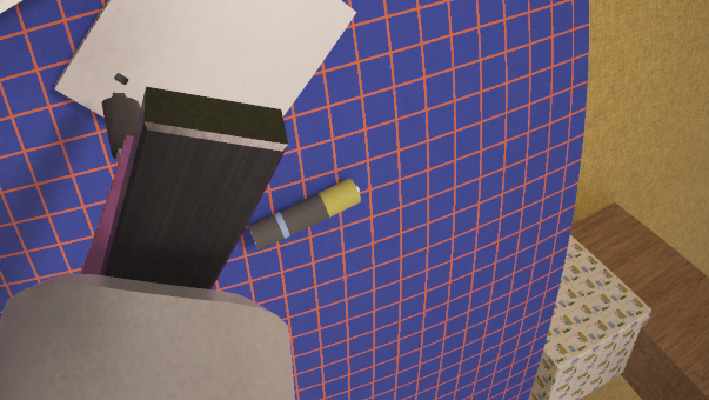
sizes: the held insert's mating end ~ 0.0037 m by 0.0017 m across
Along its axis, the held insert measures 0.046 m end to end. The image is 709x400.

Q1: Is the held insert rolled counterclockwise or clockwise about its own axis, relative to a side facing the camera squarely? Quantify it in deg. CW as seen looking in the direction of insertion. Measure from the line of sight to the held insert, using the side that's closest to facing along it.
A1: clockwise, 20 degrees

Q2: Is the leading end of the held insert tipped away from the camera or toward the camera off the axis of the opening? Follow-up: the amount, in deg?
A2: toward, 14 degrees

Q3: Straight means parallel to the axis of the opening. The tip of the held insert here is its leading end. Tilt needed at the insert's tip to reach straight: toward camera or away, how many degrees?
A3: Away, 14°

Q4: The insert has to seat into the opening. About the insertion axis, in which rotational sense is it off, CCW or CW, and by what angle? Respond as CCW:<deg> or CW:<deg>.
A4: CCW:25

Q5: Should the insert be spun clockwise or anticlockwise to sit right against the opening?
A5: clockwise

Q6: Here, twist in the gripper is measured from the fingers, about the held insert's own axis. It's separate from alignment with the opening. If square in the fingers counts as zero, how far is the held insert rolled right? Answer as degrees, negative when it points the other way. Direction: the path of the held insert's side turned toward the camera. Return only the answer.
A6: 1

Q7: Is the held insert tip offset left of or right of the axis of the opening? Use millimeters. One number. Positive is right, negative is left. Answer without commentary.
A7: -1.5

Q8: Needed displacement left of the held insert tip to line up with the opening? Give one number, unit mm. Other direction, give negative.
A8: -1.5

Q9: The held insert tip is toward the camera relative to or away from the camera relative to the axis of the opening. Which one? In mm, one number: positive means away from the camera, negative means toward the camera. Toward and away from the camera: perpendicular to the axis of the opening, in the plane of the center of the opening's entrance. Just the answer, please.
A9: -2.5

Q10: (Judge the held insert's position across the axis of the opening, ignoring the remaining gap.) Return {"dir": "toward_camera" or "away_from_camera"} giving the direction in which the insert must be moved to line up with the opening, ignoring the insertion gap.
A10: {"dir": "away_from_camera"}
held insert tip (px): (118, 95)
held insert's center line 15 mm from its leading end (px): (125, 125)
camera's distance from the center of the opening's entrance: 18.8 cm
